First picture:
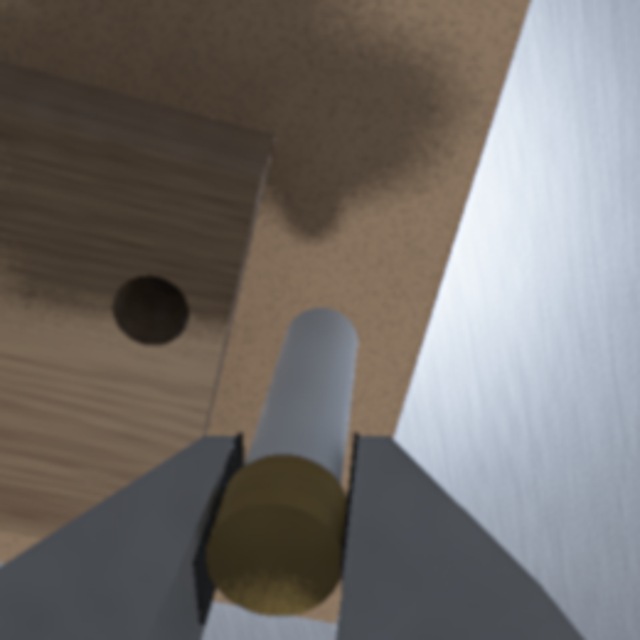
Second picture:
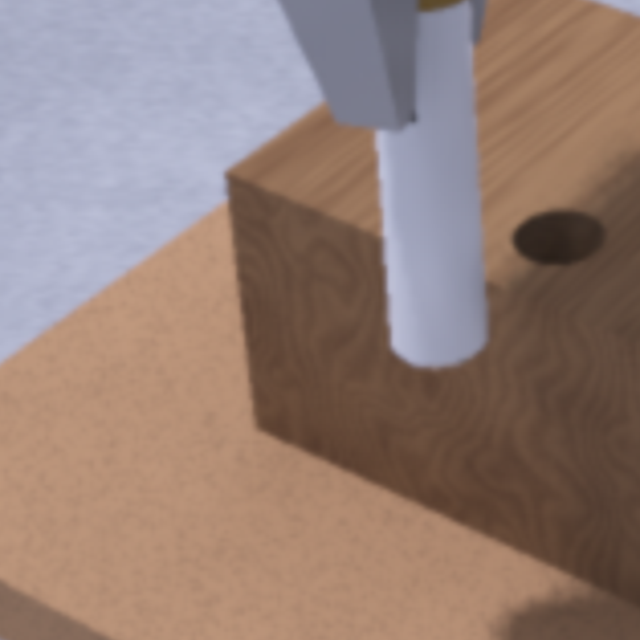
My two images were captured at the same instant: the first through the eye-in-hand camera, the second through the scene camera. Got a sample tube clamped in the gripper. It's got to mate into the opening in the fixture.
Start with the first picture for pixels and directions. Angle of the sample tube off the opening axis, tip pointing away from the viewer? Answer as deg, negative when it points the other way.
-2

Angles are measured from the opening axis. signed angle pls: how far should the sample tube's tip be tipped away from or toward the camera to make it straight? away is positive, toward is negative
+2°

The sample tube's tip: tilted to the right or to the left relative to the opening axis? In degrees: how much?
Right, 4 deg

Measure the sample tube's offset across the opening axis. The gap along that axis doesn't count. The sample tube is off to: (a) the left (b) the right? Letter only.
b

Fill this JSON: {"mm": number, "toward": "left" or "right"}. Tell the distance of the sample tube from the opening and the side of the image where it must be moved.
{"mm": 31, "toward": "left"}
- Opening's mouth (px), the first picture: [151, 311]
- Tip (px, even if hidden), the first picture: [322, 339]
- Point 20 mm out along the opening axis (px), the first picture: [128, 353]
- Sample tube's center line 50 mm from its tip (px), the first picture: [290, 486]
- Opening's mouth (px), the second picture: [559, 237]
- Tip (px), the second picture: [440, 343]
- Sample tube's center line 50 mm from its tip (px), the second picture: [419, 21]
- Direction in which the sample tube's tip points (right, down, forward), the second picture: [0.00, 0.91, 0.41]
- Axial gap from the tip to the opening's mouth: 2 mm
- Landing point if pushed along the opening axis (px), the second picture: [441, 357]
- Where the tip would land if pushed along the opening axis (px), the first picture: [322, 334]
